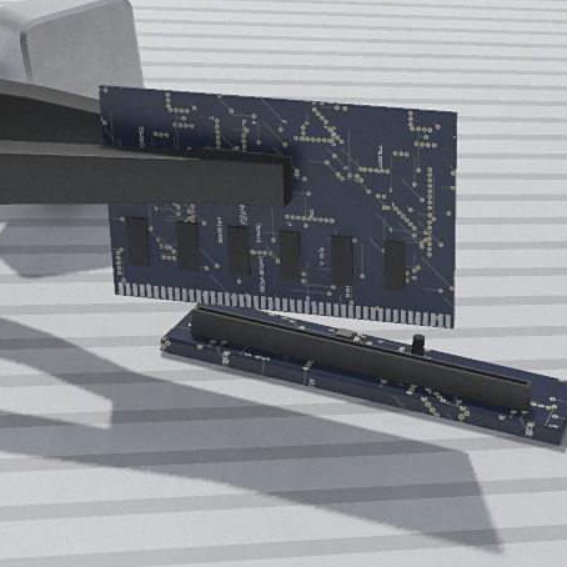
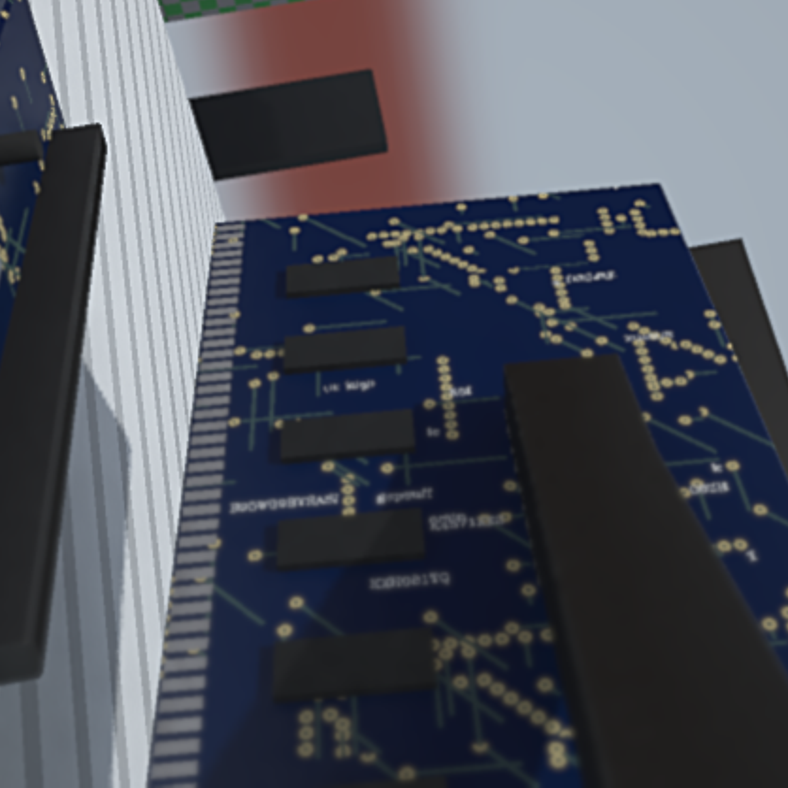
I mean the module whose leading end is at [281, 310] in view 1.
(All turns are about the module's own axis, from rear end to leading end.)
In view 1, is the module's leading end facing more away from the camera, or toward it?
away

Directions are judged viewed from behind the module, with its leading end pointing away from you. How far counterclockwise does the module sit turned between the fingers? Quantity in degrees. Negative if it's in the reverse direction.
+4
